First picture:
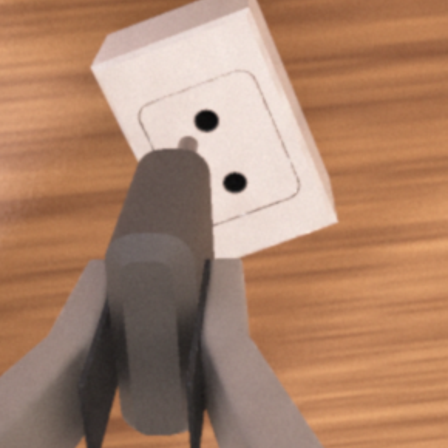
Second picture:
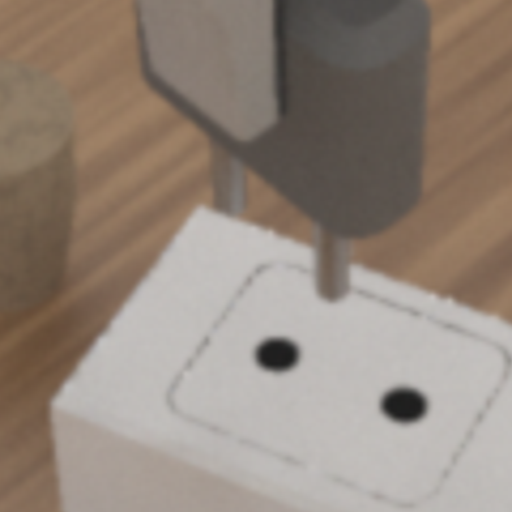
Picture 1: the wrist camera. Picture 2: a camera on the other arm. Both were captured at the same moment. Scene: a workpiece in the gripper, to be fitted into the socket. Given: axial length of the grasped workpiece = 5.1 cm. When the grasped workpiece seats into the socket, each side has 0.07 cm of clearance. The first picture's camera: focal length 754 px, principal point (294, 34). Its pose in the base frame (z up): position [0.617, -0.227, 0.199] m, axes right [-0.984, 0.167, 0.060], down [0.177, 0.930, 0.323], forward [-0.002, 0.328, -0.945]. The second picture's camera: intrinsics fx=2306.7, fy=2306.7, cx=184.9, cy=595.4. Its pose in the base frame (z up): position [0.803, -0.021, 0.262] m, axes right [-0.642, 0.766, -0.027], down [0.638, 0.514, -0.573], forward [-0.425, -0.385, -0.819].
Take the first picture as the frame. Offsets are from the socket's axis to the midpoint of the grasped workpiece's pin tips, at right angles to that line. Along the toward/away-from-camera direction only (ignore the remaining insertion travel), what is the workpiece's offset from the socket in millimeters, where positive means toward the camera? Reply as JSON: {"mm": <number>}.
{"mm": 5}
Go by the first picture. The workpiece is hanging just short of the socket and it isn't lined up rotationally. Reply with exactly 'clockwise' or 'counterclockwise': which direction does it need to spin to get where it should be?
counterclockwise
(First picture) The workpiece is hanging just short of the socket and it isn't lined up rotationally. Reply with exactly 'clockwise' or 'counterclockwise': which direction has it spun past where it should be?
clockwise
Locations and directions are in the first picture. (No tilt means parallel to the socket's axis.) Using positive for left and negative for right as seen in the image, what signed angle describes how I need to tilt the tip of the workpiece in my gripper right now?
3°
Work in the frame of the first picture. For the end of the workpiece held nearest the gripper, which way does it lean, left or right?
left
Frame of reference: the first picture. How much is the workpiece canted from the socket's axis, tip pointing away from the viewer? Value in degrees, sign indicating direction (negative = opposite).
-2
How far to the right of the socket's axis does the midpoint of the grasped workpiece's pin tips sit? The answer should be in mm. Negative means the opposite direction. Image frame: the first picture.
-6
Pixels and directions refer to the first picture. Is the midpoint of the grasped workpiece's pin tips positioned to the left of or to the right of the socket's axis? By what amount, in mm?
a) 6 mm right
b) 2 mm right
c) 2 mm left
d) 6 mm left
d
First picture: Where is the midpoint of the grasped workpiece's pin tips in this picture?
(190, 181)
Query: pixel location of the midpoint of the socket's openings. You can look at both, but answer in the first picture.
(221, 152)
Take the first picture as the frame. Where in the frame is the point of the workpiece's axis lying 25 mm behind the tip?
(175, 251)
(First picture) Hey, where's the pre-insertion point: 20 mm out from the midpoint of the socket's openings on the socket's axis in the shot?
(218, 193)
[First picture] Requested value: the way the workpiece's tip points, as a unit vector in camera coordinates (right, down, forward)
[-0.01, -0.34, 0.94]
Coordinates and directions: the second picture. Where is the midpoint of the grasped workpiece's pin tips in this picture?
(280, 248)
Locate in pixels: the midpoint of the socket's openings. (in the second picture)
(340, 379)
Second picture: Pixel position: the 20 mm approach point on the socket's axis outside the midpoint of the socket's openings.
(344, 276)
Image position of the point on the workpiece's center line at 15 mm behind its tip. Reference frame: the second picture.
(279, 165)
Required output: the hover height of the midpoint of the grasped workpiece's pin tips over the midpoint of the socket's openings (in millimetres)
25
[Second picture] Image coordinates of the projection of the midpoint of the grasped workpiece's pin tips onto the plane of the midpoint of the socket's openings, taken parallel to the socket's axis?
(279, 376)
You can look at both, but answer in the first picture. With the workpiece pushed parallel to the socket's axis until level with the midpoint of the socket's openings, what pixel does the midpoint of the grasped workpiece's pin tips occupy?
(197, 132)
